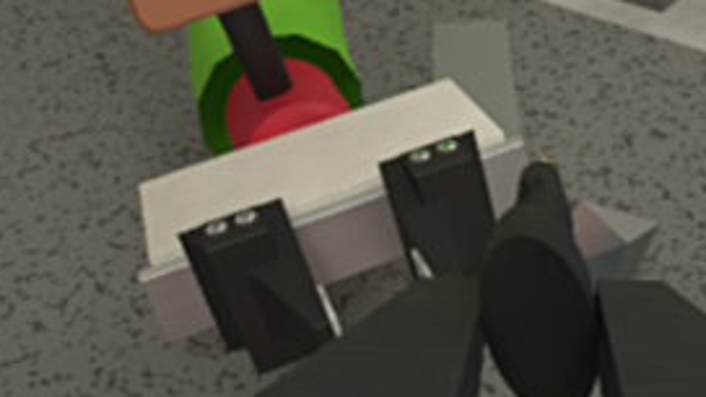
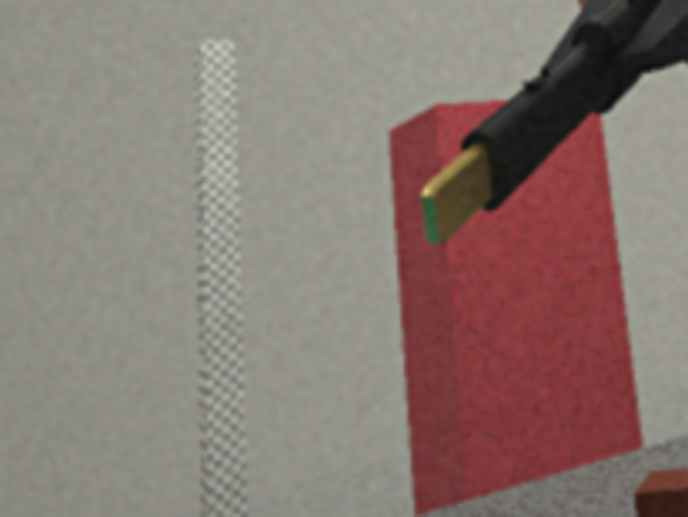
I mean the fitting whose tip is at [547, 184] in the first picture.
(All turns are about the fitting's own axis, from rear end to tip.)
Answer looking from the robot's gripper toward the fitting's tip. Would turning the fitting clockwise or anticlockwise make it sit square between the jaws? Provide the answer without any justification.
clockwise
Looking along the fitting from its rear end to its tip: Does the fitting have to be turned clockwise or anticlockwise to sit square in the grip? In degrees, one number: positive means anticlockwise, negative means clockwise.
-17
